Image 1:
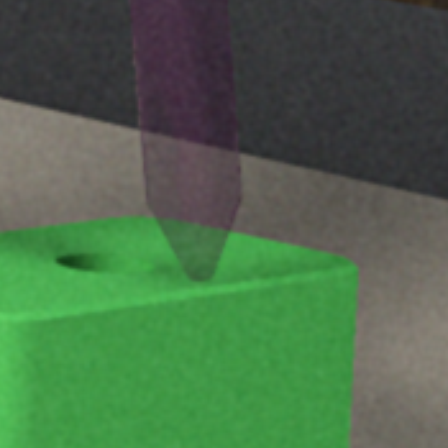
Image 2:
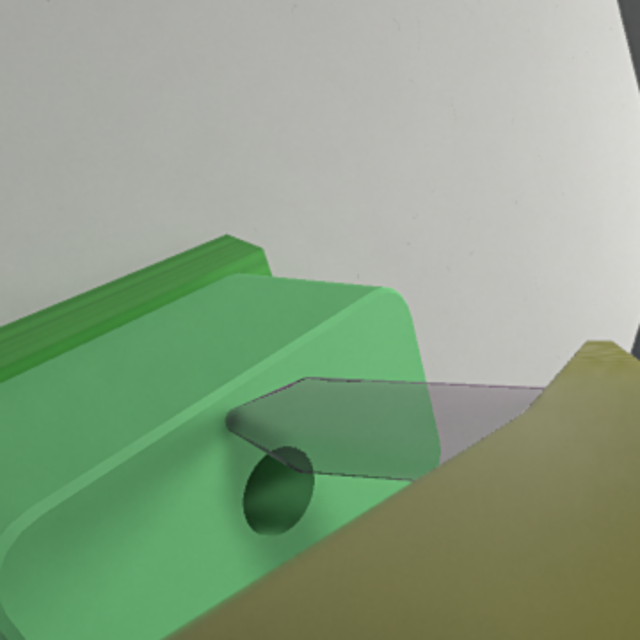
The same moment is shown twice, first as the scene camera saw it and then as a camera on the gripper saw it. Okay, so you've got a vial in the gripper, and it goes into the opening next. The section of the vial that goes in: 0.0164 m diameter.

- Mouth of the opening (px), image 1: [105, 263]
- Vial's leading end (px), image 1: [200, 277]
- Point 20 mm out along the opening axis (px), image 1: [109, 156]
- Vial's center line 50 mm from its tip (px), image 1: [178, 7]
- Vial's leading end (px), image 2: [233, 420]
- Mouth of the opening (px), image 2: [280, 491]
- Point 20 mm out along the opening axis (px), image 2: [364, 511]
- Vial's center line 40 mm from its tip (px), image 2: [446, 433]
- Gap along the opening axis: 0.5 mm
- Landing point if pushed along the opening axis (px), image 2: [231, 419]
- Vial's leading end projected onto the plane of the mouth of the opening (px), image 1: [200, 280]
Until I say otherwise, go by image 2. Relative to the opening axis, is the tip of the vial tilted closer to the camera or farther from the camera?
Closer
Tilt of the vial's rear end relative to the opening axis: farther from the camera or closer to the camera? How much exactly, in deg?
Farther, 7.0°
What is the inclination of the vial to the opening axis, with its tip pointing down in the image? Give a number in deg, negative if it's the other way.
+7.1
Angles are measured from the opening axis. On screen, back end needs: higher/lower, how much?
Lower, 7.1°
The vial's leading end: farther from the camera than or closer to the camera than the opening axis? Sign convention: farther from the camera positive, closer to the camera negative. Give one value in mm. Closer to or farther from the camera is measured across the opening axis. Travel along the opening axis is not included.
-16.3
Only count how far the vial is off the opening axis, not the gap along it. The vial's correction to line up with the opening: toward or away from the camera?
Away
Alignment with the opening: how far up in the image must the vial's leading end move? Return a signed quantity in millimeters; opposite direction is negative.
-10.7
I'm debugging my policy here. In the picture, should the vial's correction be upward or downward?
Downward
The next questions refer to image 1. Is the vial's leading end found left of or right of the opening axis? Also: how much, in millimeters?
Right, 16.7 mm
